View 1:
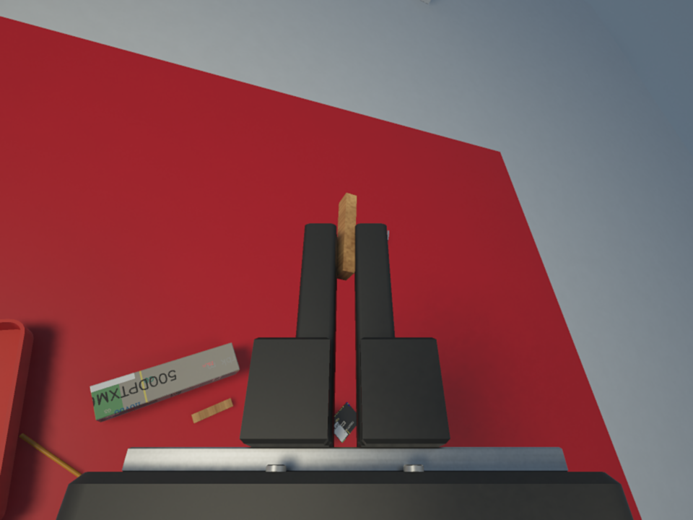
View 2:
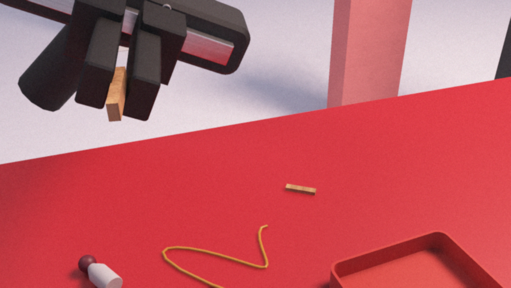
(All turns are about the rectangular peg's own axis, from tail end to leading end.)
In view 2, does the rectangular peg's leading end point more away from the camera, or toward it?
toward
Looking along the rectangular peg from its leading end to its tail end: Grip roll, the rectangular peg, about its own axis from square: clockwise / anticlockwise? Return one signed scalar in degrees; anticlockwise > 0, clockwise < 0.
24
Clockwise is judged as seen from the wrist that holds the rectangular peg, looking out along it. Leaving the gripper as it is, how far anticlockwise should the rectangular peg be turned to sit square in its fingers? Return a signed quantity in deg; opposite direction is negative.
24
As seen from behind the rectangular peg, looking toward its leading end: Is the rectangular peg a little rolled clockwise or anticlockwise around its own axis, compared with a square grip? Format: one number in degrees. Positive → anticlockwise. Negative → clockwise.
-24
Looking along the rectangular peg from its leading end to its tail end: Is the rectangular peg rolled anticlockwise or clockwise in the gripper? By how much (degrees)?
anticlockwise, 24 degrees
